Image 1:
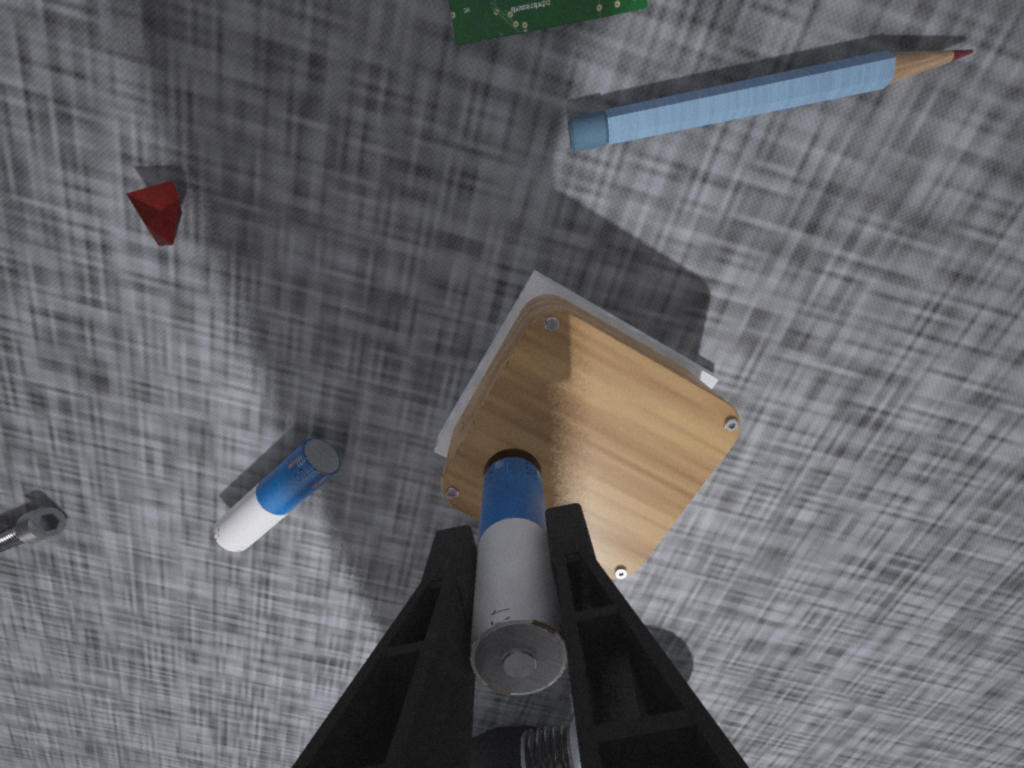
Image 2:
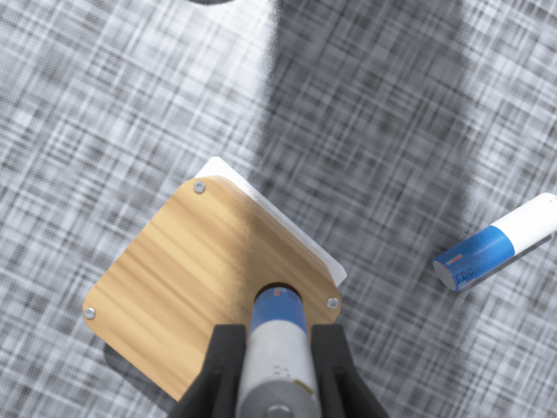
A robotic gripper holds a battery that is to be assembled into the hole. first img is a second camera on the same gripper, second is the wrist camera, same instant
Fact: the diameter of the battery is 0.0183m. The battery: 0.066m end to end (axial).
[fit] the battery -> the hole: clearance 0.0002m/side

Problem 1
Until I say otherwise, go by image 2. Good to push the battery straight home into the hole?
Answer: Yes. It's lined up and straight, so push it straight in.

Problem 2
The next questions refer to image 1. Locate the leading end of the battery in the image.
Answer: (512,483)

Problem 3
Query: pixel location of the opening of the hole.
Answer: (512,475)

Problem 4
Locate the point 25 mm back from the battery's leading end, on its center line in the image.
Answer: (514,531)

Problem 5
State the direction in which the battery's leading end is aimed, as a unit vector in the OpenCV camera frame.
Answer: [-0.02, -0.31, 0.95]

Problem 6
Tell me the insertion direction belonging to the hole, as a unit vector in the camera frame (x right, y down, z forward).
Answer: [-0.02, -0.31, 0.95]

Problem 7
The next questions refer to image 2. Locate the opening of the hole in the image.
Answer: (278,306)

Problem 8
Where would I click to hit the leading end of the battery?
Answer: (278,311)

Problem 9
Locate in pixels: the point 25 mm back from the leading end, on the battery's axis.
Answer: (278,340)

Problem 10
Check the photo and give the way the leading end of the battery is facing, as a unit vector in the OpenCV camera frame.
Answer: [0.00, -0.11, 0.99]

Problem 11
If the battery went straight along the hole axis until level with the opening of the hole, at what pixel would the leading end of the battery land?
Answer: (278,306)

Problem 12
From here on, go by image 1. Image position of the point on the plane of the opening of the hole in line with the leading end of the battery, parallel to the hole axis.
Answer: (512,474)
